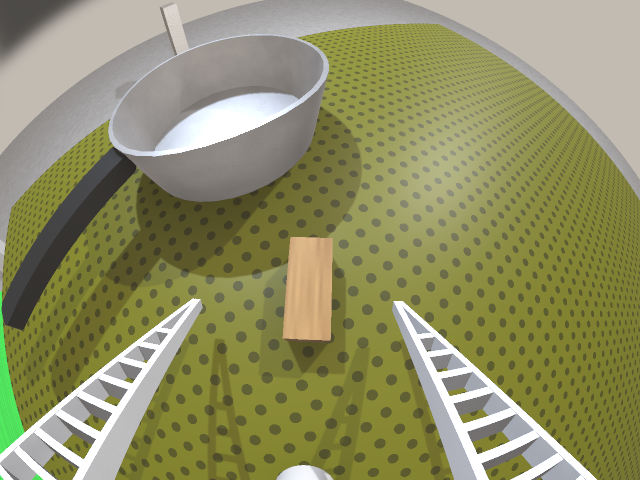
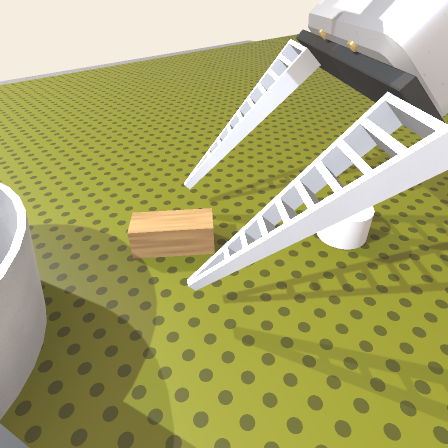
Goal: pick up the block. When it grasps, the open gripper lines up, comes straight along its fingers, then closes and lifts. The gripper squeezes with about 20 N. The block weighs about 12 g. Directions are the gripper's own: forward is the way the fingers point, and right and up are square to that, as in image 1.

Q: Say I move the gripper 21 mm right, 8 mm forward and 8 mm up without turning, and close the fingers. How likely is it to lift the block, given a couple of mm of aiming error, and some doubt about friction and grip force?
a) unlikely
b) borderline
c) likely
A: b
